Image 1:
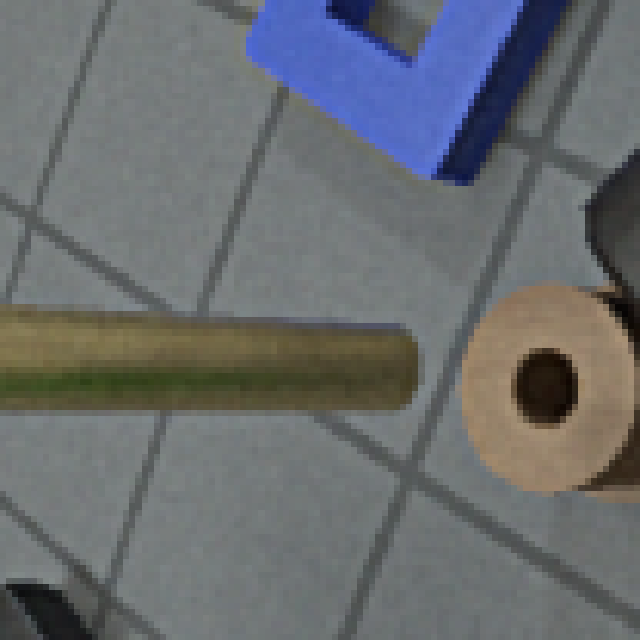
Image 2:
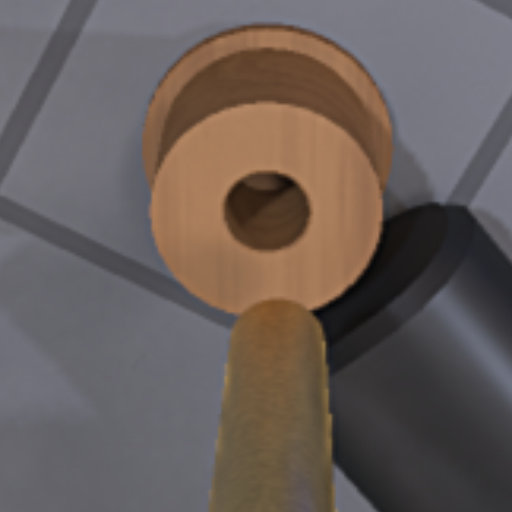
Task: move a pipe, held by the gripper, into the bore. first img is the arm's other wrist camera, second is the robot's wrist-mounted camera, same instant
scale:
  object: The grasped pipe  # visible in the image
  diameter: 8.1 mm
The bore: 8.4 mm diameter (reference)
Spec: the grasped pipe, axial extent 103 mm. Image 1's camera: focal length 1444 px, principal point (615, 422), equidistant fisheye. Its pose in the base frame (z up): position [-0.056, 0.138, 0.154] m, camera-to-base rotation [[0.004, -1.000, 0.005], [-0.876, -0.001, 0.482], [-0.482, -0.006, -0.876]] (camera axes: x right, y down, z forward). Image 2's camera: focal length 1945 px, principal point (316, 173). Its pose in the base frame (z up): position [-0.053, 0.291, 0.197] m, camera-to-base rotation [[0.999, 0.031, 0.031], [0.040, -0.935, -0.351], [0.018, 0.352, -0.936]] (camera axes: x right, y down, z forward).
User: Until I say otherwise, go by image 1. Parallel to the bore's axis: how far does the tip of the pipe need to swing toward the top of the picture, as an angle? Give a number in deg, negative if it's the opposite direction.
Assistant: -1.4
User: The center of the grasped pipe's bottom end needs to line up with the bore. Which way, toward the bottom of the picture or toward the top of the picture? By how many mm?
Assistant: down, 1.1 mm
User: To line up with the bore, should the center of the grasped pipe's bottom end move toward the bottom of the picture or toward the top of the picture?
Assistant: down
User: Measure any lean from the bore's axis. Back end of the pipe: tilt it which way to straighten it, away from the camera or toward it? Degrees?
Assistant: Toward the camera, 10.9°
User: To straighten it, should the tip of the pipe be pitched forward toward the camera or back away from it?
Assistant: The tip should be pitched back away from the camera.
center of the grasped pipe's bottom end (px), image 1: (392, 367)
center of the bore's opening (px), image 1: (545, 387)
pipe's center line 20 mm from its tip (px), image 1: (213, 363)
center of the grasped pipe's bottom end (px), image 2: (277, 345)
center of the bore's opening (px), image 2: (266, 212)
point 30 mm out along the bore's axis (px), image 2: (264, 346)
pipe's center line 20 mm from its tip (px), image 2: (275, 414)
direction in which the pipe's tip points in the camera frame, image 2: [-0.01, -0.17, 0.99]
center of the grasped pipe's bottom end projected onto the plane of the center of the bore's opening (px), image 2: (277, 220)
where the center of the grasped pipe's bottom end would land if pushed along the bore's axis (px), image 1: (551, 377)
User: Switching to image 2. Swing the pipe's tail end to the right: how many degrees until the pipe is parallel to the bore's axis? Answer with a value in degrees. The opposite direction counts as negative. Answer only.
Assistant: 0.5
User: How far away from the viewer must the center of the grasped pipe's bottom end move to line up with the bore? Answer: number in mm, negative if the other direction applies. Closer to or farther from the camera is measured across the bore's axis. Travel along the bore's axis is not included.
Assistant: -0.8
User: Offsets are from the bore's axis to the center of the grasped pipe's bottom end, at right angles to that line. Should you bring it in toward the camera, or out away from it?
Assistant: In toward the camera
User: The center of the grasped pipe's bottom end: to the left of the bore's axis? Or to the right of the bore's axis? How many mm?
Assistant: right, 1.1 mm
